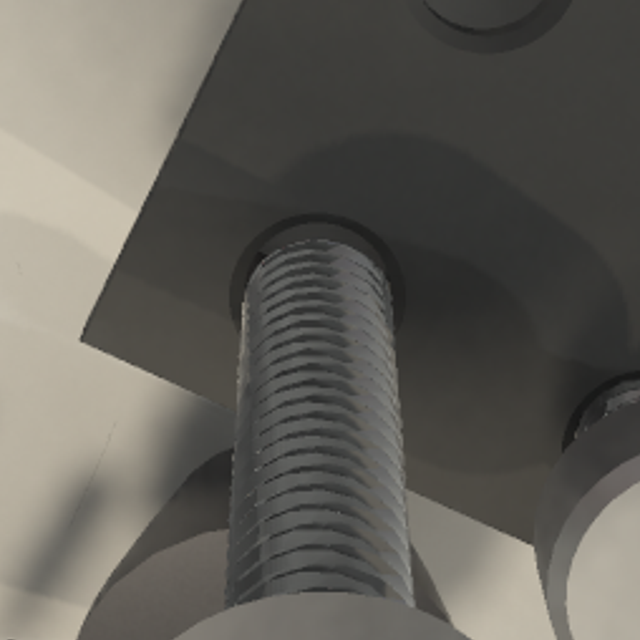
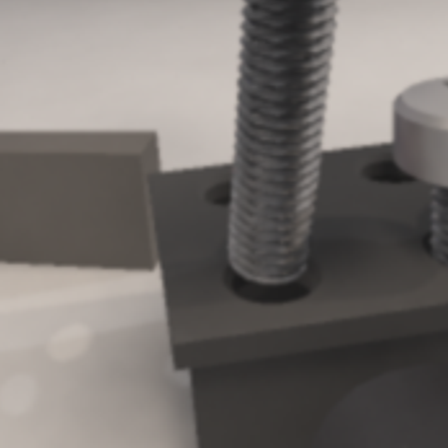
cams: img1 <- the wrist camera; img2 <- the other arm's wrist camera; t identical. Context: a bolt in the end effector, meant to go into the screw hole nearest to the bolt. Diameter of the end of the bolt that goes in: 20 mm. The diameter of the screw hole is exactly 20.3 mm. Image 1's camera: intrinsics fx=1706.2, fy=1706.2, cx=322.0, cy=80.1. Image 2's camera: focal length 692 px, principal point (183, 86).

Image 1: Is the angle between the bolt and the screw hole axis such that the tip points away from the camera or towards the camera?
towards

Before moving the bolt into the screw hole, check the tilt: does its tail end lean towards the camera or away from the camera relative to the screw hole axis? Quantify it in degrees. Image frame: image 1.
away, 11°

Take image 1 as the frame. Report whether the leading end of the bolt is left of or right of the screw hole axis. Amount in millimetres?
left, 0.1 mm

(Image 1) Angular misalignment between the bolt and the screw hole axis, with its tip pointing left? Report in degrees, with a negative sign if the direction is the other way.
1

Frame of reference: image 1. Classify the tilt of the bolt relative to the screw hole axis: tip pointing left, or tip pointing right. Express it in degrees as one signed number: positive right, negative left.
-1

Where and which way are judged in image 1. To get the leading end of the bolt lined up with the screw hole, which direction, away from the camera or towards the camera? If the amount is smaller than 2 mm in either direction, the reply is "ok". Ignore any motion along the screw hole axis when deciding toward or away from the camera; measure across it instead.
ok

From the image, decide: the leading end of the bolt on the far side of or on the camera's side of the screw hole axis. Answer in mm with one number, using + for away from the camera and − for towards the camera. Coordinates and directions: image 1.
-1.3
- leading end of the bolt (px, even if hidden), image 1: (317, 298)
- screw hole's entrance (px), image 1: (317, 297)
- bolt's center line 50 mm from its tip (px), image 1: (319, 541)
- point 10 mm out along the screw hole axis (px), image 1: (317, 324)
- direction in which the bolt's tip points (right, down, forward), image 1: [-0.01, -0.41, 0.91]
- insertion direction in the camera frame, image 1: [0.00, -0.22, 0.98]
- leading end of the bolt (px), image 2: (267, 258)
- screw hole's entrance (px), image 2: (272, 275)
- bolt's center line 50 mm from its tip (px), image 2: (283, 72)
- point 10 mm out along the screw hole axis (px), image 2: (269, 238)
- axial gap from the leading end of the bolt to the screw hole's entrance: 3.9 mm
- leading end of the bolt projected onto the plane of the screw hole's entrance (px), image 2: (268, 273)
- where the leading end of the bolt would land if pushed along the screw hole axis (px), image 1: (317, 289)
